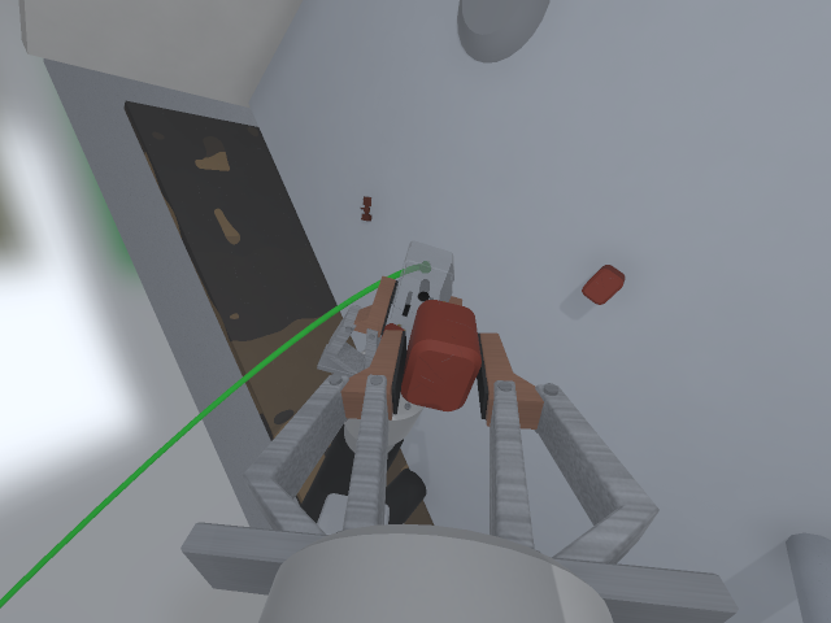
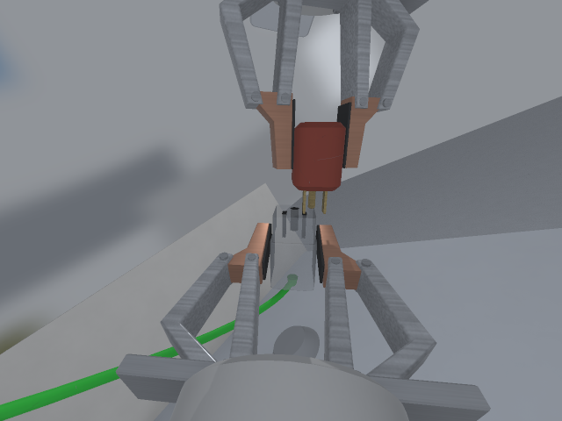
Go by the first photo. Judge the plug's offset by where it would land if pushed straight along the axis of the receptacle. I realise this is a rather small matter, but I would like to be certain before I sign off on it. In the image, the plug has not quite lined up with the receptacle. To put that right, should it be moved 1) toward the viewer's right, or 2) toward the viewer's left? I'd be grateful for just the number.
2
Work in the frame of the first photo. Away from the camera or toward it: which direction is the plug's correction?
Toward the camera.
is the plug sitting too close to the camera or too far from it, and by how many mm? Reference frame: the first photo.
too far from the camera, 3.3 mm
